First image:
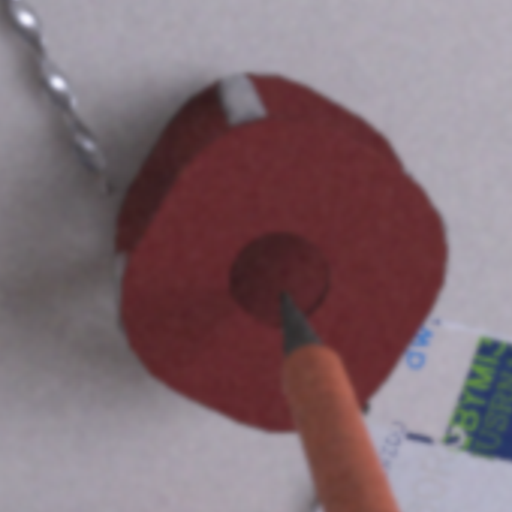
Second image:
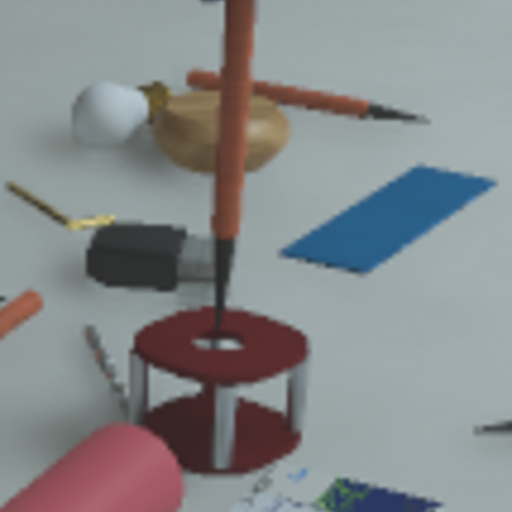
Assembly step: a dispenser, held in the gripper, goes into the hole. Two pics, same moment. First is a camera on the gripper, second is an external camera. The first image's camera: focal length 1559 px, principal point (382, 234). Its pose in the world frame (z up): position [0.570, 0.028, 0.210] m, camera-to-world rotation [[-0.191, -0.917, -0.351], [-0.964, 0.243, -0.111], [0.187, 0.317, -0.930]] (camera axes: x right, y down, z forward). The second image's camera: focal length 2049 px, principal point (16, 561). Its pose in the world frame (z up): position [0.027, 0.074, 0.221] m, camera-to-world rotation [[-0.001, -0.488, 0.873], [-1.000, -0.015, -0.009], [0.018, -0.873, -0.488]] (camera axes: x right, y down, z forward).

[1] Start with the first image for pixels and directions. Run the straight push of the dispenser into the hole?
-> Yes. It's lined up and straight, so slide it straight in.
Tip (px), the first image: (283, 294)
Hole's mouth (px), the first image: (279, 280)
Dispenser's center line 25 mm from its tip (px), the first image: (311, 373)
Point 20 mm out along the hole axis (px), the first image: (301, 339)
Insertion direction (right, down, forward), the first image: [-0.19, -0.32, 0.93]
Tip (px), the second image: (218, 328)
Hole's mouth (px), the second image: (217, 339)
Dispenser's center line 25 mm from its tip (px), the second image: (225, 232)
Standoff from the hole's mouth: 3.1 mm
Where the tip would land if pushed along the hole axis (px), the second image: (217, 340)
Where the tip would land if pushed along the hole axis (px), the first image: (280, 286)
